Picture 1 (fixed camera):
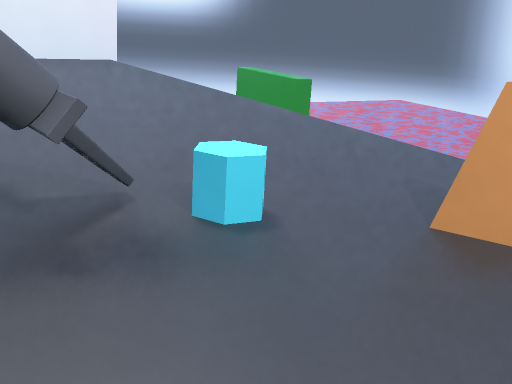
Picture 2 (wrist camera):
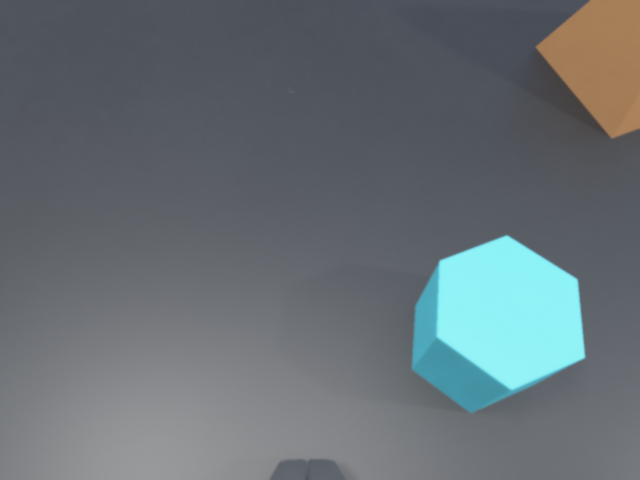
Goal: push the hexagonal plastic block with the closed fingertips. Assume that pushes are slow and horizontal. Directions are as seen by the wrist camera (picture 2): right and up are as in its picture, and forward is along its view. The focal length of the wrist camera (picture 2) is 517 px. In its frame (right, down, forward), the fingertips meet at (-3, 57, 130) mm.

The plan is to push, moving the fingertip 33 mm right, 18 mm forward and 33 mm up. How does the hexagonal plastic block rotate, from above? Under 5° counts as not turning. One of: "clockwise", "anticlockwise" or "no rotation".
clockwise

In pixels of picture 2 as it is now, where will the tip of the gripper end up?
(422, 321)

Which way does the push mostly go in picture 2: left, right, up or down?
up

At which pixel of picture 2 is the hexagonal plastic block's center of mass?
(488, 328)

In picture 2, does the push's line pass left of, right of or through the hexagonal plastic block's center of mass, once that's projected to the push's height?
Left of it

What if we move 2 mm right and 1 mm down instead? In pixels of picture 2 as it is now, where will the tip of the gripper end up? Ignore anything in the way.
(316, 469)

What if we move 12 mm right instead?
(354, 465)
